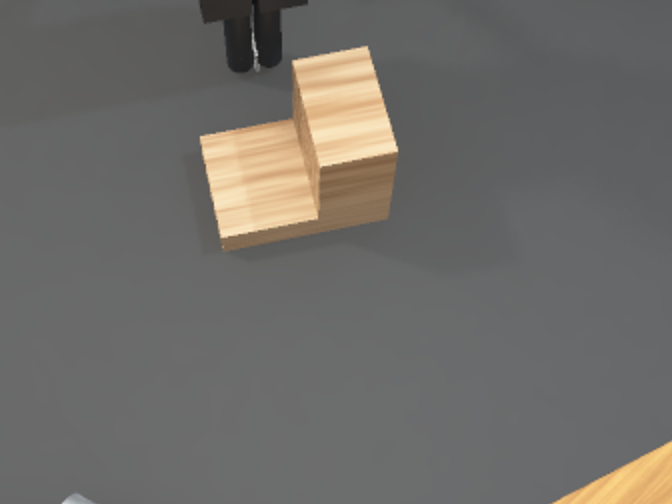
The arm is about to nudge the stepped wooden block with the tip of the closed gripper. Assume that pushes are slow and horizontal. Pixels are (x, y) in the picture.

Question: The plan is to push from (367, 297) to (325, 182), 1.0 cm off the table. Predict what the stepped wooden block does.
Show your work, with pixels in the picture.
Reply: In the picture, it goes mostly up.
The center of mass is at (321, 152). Projected to the push's height, it's at (320, 170).
The push's line passes through the center of mass.
Pushing up, through the center of mass, slides it with almost no turn.
Answer: It slides along with almost no turn.
